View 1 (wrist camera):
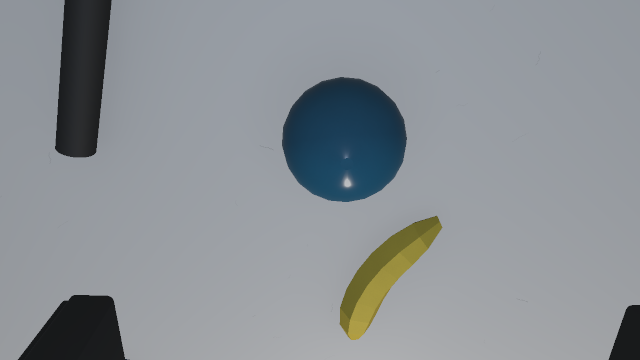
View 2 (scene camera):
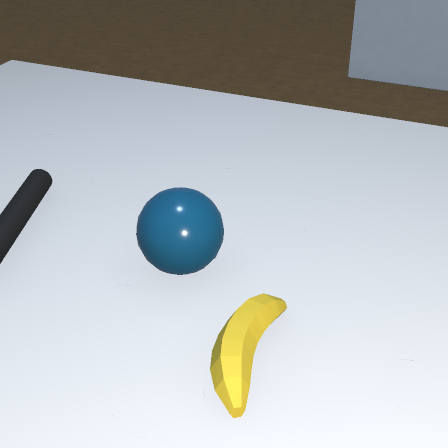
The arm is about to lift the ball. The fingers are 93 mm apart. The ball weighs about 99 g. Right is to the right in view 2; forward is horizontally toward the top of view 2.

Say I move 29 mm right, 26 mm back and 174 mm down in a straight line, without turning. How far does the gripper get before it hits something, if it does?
About 166 mm
